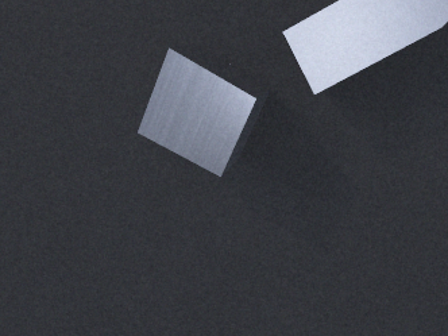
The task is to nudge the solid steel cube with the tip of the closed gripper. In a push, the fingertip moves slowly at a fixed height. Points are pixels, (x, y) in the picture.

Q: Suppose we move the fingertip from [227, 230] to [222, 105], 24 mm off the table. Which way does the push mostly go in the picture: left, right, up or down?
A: up

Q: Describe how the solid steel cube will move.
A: It slides, and turns counterclockwise by about 35° (seen from above).
